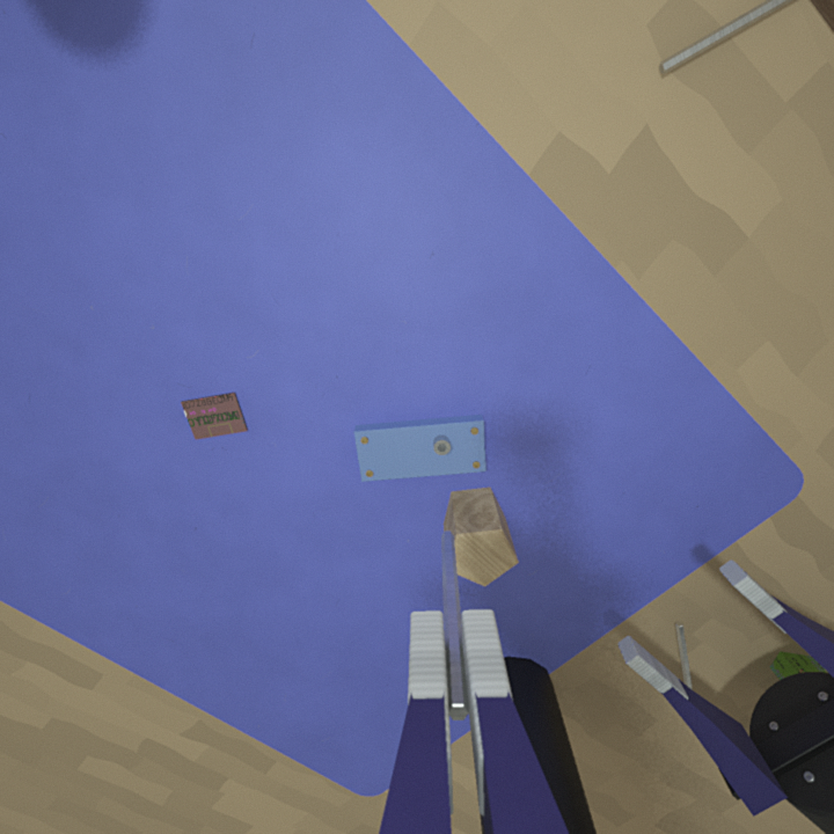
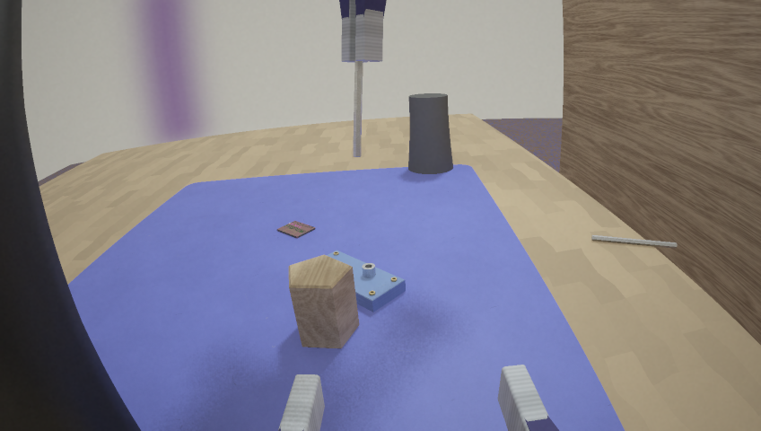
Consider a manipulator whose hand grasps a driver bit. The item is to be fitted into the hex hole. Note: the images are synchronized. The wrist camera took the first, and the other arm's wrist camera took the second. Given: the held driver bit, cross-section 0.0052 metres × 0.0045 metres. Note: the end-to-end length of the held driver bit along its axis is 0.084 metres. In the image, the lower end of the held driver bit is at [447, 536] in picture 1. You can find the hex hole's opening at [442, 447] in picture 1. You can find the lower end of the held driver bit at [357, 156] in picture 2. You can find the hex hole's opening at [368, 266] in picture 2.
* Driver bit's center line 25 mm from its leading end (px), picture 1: [449, 570]
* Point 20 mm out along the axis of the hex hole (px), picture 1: [443, 465]
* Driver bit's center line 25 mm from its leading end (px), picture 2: [357, 117]
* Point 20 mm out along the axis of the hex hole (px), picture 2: [366, 241]
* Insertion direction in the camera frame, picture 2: [0.07, 0.92, 0.39]
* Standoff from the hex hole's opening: 79.2 mm
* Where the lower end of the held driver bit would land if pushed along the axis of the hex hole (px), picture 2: [366, 265]
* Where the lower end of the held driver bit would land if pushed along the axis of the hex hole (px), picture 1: [439, 448]
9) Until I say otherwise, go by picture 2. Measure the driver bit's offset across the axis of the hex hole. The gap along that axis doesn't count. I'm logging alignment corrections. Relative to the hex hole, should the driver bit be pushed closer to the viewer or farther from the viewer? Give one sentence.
It should be pushed closer to the viewer.
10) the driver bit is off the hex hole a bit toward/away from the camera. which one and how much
away, 1.3 mm
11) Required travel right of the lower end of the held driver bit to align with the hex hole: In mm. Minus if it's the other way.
1.1
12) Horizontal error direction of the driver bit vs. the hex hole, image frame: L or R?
L
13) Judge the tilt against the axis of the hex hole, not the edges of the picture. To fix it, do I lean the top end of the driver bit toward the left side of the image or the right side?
Left side
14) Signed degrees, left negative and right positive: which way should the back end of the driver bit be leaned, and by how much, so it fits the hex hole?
-6°
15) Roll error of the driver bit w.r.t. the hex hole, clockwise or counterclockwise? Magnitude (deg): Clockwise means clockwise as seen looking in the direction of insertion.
Unclear from this view: somewhere between 16 degrees clockwise and 15 degrees counterclockwise. A closer look or another angle would help.
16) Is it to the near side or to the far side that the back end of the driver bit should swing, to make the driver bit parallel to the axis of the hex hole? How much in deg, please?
7 degrees to the near side
